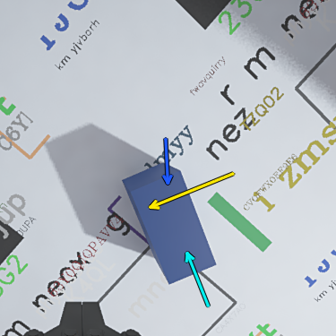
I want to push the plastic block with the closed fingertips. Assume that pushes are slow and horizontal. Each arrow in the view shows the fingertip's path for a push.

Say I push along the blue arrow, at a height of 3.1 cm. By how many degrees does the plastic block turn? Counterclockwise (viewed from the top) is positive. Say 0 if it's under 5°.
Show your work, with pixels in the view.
The push goes from (165, 139) to (167, 183).
In the view, it goes mostly down.
The center of mass is at (165, 219). Projected to the push's height, it's at (170, 224).
The push's line passes through the center of mass.
Pushing down, through the center of mass, slides it with almost no turn.
Answer: 0
